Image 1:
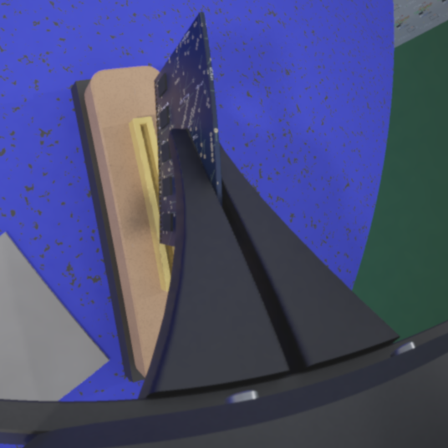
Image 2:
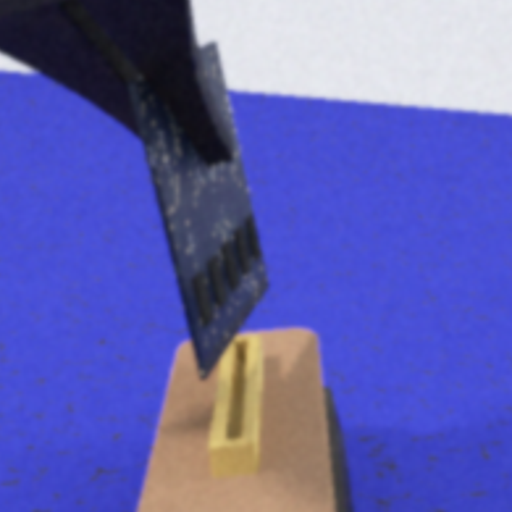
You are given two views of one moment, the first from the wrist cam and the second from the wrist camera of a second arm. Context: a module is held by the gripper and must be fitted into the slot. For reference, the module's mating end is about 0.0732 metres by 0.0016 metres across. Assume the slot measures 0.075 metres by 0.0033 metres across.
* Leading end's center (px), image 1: x=159, y=159
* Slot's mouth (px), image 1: x=160, y=203
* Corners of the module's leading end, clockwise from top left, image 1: x=154, y=83, x=157, y=83, x=162, y=239, x=159, y=239
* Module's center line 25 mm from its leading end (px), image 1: x=176, y=149
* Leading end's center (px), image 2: x=238, y=329
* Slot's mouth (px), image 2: x=237, y=383
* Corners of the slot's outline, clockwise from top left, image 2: x=234, y=339, x=247, y=337, x=240, y=437, x=224, y=439
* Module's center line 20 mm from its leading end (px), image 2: x=220, y=248
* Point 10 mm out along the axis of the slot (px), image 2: x=232, y=341
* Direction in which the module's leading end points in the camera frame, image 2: [0.20, 0.90, 0.38]
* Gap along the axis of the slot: 7.4 mm
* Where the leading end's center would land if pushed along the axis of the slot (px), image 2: x=242, y=359
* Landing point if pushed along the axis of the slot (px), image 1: x=153, y=162
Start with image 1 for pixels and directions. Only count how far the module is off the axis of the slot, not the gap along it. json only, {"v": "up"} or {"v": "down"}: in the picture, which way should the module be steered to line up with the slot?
{"v": "down"}
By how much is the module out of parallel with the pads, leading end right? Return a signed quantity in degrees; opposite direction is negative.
-1
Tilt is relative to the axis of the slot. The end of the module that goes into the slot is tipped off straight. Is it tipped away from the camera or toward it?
away
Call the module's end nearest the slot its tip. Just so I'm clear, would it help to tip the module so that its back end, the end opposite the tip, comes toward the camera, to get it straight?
No
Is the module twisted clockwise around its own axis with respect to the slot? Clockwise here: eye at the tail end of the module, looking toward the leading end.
Yes
